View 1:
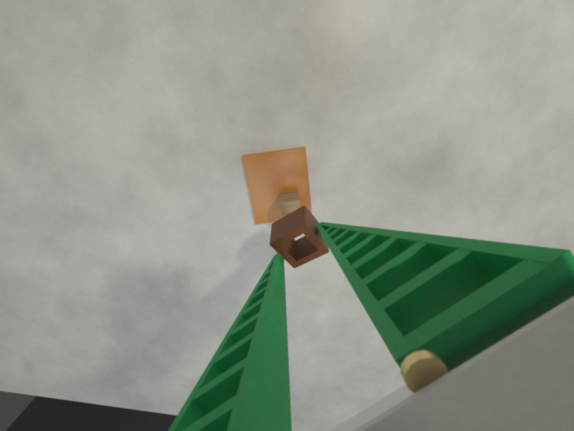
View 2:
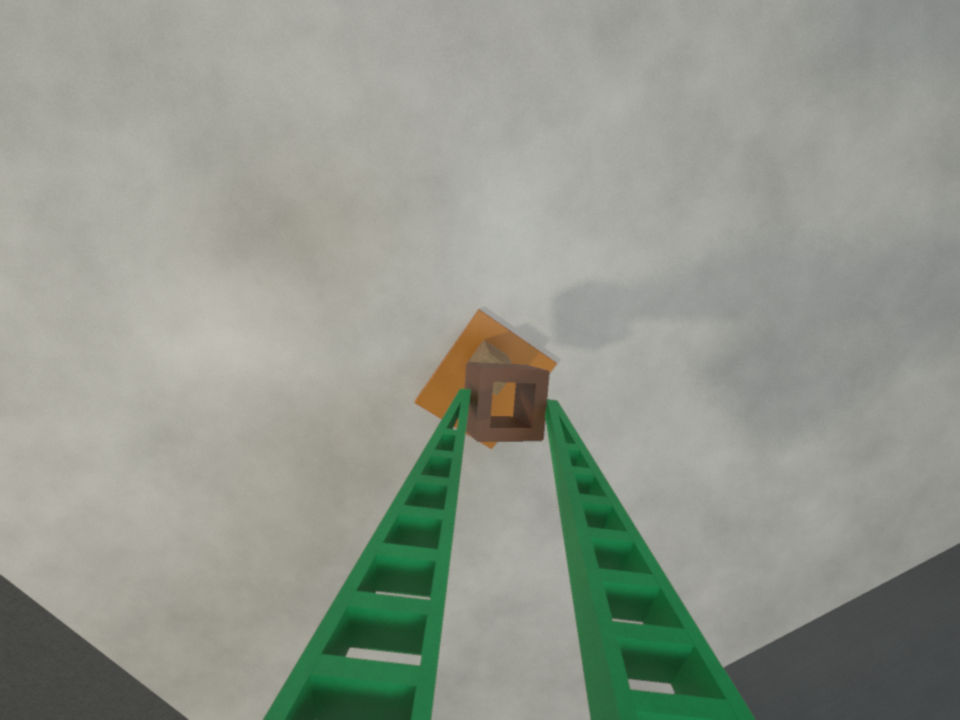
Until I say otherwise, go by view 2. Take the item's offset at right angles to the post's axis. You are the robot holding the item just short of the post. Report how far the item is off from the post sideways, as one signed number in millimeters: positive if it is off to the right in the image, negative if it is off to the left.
-2 mm
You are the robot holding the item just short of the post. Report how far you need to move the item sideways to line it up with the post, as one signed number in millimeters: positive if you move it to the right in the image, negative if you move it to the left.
+2 mm
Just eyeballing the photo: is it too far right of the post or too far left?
It's too far left.
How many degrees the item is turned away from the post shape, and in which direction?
29° counterclockwise
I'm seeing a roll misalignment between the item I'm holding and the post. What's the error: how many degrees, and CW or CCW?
29° CCW
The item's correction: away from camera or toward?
Away from the camera.
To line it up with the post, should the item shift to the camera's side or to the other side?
the other side
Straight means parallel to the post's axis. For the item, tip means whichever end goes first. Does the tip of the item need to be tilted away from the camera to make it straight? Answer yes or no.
no
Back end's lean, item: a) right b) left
a
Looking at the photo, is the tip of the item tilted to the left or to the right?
To the left.
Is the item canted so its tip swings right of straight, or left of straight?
Left
